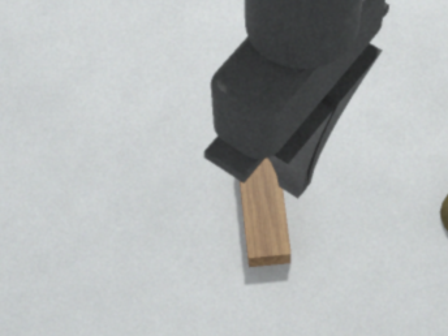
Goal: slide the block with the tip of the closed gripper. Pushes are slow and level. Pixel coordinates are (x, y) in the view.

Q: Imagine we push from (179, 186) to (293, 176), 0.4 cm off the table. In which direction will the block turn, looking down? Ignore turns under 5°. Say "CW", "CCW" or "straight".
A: CW
